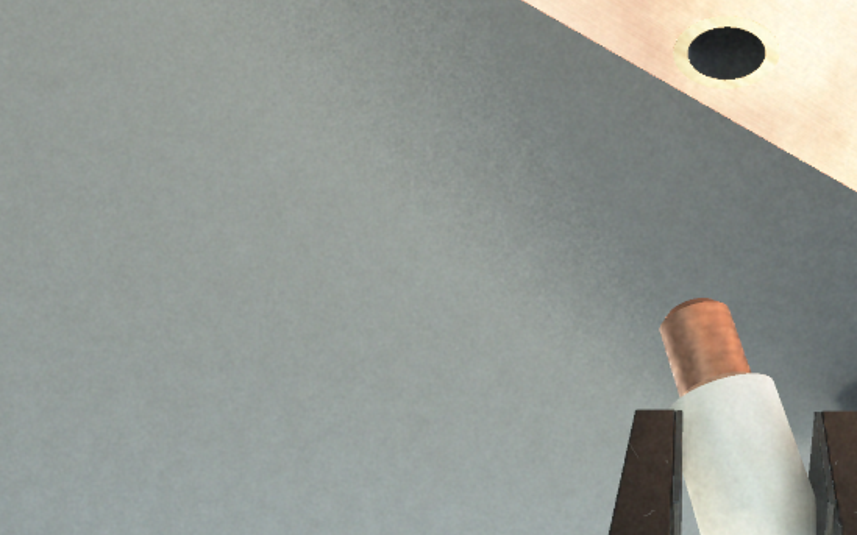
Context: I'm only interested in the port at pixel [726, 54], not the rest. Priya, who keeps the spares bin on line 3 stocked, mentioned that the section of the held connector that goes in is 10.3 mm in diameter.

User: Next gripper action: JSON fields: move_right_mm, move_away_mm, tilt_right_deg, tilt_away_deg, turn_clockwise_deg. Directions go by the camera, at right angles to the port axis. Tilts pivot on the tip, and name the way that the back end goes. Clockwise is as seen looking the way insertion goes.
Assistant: {"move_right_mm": 5.0, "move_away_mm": -24.3, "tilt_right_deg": -17, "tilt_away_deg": 0, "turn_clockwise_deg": 0}

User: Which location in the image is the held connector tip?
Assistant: (691, 311)

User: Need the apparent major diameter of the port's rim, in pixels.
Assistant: 78 px

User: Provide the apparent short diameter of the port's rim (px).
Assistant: 53 px

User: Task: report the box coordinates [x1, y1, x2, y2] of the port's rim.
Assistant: [687, 26, 765, 79]

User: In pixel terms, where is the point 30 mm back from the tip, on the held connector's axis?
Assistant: (758, 515)

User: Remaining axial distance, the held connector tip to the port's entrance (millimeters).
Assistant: 27.1 mm

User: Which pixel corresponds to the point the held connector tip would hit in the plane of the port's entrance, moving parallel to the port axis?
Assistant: (692, 157)

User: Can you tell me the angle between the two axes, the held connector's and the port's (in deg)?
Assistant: 17°
